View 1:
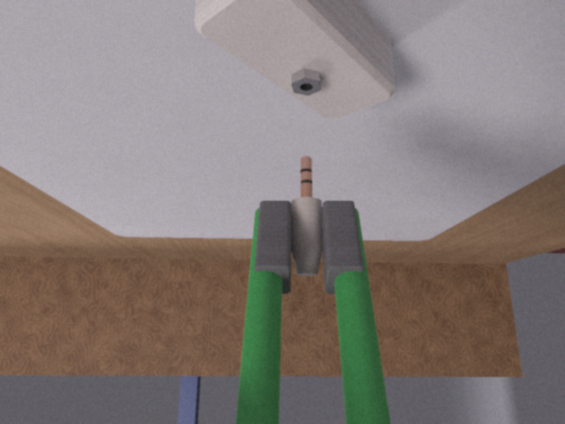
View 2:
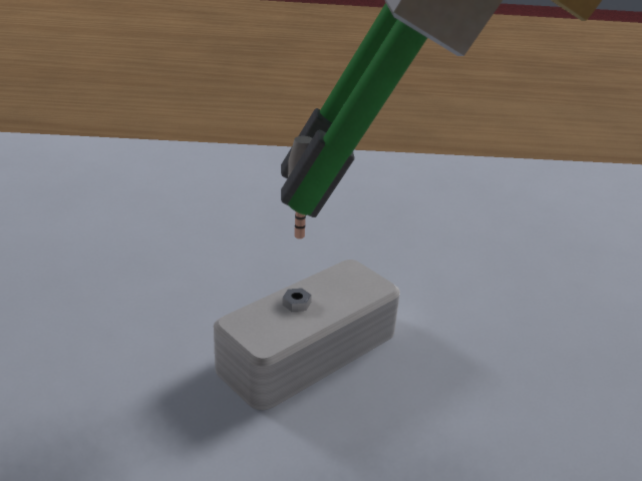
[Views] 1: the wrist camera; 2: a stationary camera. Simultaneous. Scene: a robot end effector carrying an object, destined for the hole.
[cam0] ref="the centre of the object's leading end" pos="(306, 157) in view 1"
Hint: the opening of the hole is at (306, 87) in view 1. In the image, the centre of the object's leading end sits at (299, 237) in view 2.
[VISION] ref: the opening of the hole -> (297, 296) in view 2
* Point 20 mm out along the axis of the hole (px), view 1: (307, 144)
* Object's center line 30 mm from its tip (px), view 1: (307, 256)
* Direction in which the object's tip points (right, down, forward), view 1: [0.01, -0.96, 0.28]
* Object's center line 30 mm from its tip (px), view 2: (303, 155)
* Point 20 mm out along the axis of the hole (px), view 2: (299, 248)
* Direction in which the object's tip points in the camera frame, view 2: [-0.05, 0.85, 0.52]
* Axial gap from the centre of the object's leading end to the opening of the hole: 24.2 mm
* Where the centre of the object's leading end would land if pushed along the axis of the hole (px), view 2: (297, 295)
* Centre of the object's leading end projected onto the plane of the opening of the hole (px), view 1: (305, 87)

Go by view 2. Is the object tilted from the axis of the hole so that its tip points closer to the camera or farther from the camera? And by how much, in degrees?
0 degrees

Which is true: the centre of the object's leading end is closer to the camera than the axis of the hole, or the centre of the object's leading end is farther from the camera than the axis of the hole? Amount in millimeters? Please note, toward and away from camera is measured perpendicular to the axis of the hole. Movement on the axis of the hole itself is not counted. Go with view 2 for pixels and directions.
Farther, 0.3 mm

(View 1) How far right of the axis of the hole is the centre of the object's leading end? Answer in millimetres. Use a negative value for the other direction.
-0.3
